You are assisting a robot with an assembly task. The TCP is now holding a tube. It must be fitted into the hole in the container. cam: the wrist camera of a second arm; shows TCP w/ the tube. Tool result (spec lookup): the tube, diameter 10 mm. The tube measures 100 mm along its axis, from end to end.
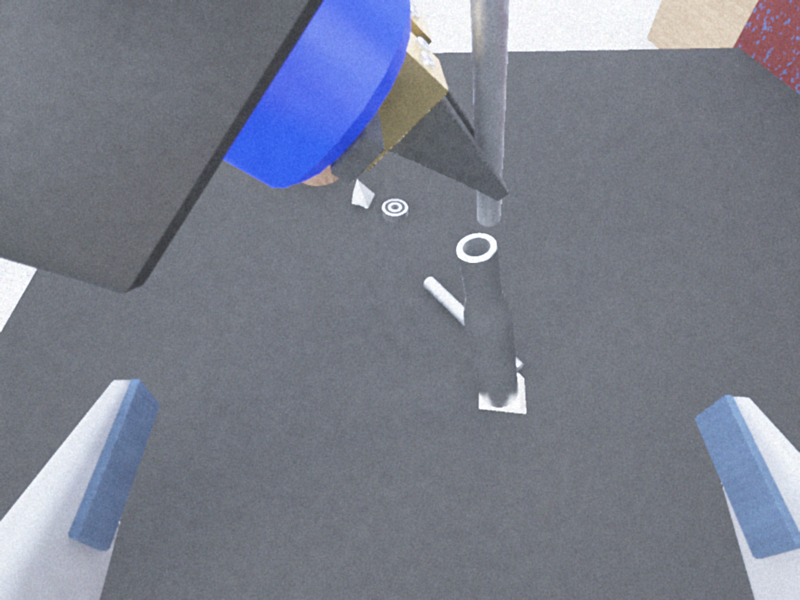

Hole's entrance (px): (476, 246)
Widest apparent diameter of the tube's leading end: 23 px
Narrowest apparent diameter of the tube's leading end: 19 px
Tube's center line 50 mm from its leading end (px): (489, 129)
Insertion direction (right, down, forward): [0.24, 0.64, 0.73]
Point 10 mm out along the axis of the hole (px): (473, 230)
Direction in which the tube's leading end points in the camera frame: [0.17, 0.42, 0.89]
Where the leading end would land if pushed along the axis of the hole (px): (492, 246)
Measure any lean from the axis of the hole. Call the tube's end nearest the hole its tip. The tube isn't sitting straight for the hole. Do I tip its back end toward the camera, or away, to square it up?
Away
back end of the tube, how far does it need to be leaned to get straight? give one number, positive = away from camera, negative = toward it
+15°
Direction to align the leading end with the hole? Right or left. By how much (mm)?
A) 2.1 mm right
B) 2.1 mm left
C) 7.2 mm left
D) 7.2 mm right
C
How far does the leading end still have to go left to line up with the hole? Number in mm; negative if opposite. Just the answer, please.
7.2
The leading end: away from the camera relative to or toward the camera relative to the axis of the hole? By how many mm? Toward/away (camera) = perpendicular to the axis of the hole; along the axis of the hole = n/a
Toward, 1.6 mm
